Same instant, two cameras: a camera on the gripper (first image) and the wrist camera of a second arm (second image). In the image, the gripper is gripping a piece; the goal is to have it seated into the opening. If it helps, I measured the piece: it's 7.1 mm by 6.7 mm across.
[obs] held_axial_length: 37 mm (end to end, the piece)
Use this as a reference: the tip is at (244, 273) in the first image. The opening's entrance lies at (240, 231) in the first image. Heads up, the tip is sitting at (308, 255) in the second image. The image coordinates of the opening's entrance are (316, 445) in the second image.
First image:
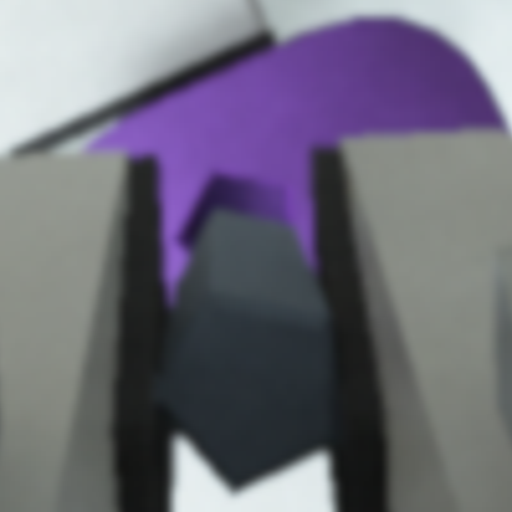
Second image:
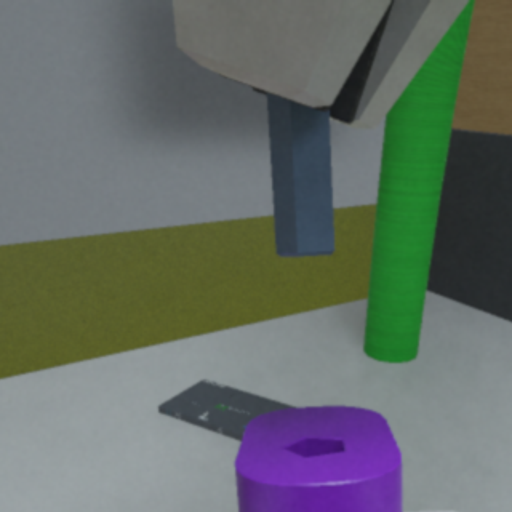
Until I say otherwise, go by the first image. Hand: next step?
It's lined up and straight, so guide it straight in.
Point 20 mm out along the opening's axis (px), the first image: (242, 264)
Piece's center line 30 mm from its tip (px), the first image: (250, 360)
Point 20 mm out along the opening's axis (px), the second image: (308, 283)
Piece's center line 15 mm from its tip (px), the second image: (301, 117)
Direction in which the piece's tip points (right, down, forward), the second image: [0.05, 0.97, 0.22]
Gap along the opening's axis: 23.2 mm
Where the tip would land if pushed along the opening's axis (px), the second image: (317, 445)
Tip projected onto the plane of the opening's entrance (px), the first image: (241, 233)

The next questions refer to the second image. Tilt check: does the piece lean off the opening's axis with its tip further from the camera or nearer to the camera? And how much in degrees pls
0.0°

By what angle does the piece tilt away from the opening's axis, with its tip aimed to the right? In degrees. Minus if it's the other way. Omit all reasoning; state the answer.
0.0
